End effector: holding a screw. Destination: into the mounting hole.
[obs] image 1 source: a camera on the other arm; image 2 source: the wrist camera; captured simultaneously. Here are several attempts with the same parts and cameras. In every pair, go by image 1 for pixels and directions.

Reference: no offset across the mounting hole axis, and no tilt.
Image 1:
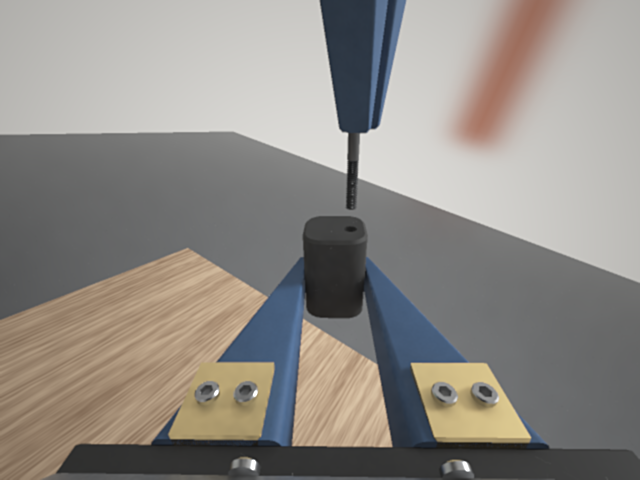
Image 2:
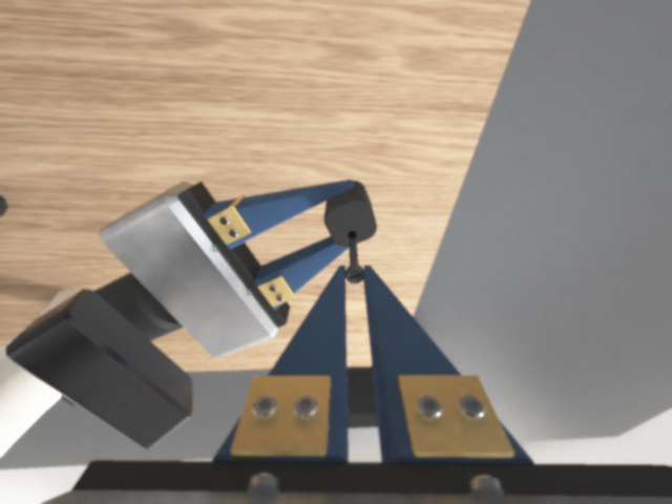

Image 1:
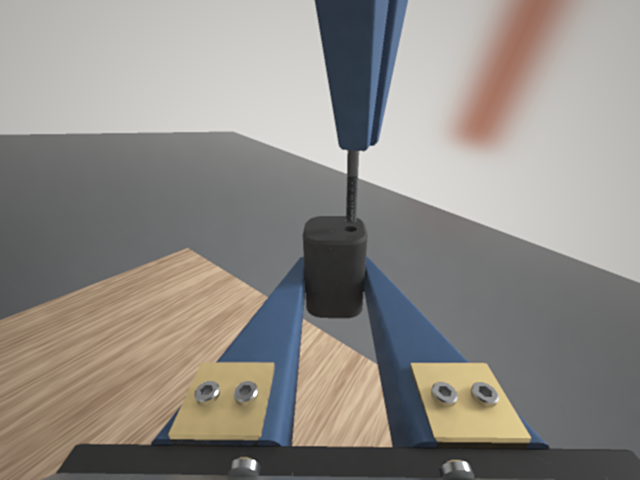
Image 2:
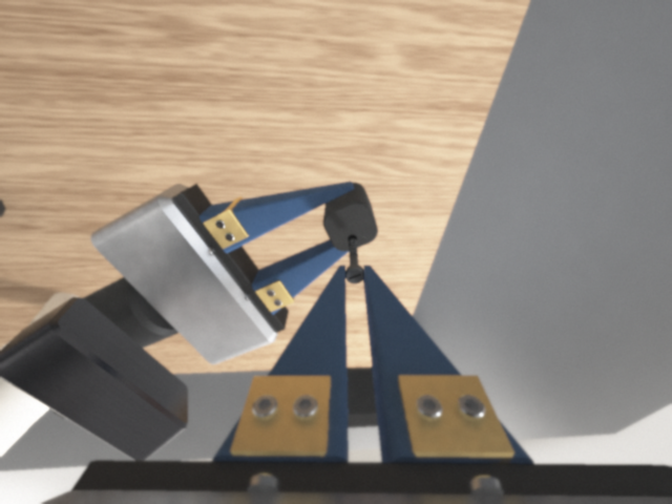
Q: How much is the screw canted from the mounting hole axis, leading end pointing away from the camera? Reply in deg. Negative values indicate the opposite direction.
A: 0

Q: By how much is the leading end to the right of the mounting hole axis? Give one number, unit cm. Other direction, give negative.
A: +0.01
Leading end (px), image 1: (351, 220)
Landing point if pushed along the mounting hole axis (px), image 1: (350, 229)
